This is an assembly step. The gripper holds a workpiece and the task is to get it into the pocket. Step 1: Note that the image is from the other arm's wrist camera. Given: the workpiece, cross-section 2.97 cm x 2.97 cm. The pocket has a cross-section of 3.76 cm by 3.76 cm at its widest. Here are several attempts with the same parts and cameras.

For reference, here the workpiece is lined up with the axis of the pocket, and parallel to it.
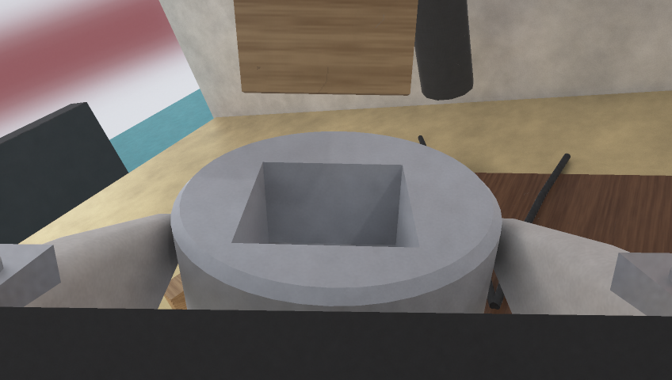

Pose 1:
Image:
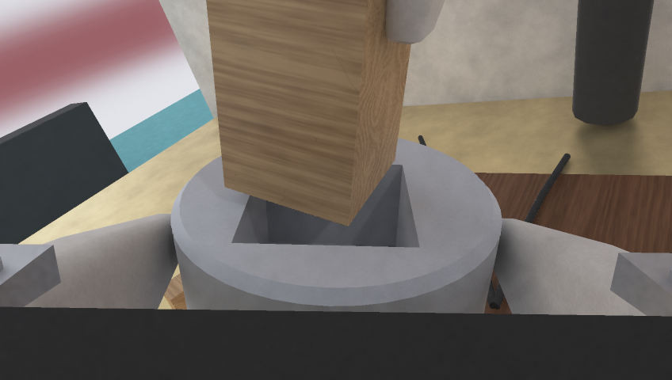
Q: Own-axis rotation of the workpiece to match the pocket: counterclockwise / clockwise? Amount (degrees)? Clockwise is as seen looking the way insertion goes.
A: counterclockwise, 22 degrees

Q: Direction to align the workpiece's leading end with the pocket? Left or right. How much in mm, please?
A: right, 3.3 mm

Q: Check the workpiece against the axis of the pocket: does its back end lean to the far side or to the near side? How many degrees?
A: near side, 5 degrees

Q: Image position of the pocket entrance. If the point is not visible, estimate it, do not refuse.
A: [329, 198]

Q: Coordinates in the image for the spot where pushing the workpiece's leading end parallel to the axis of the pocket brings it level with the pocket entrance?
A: [315, 191]

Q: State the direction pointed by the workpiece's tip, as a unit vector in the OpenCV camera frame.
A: [-0.05, 0.82, 0.56]

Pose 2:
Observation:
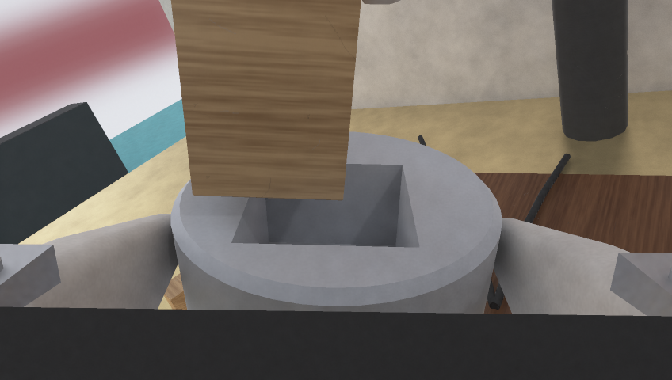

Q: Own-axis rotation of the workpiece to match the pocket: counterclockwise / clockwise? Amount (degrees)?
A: clockwise, 4 degrees

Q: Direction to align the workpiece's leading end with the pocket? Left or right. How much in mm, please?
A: right, 12.4 mm

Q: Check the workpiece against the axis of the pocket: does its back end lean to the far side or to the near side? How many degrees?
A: near side, 3 degrees

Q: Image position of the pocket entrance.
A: [329, 198]

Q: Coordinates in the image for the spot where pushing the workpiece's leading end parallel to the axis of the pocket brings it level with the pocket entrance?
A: [276, 197]

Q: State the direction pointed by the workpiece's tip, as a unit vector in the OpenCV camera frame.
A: [-0.07, 0.85, 0.53]
